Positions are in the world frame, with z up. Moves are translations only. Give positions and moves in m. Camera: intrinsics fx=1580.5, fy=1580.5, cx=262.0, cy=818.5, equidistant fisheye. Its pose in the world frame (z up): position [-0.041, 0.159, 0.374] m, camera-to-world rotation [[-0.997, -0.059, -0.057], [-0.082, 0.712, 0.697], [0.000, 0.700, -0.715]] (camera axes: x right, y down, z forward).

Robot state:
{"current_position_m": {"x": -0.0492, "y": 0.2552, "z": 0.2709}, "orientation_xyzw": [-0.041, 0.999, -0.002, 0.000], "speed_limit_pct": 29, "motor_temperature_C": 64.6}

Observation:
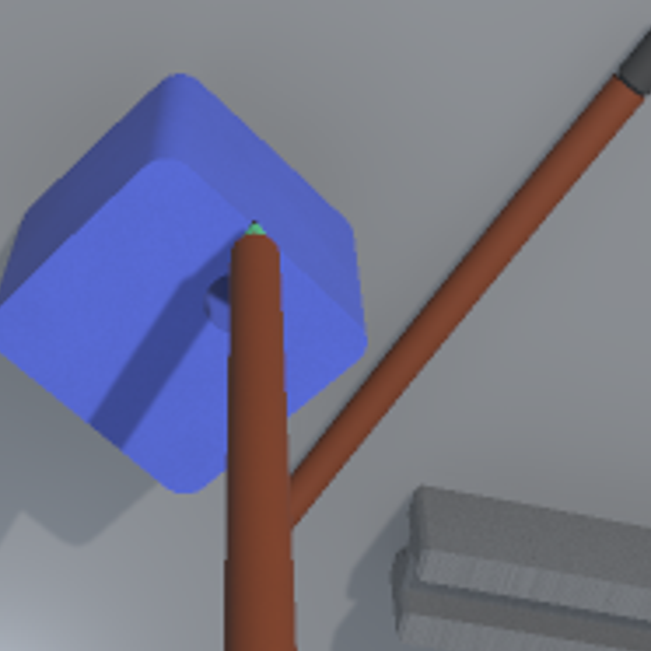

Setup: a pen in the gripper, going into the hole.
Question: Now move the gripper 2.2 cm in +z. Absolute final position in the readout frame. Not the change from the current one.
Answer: {"x": -0.0492, "y": 0.2552, "z": 0.2929}
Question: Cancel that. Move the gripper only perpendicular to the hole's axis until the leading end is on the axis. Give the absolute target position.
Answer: {"x": -0.0480, "y": 0.2707, "z": 0.2709}
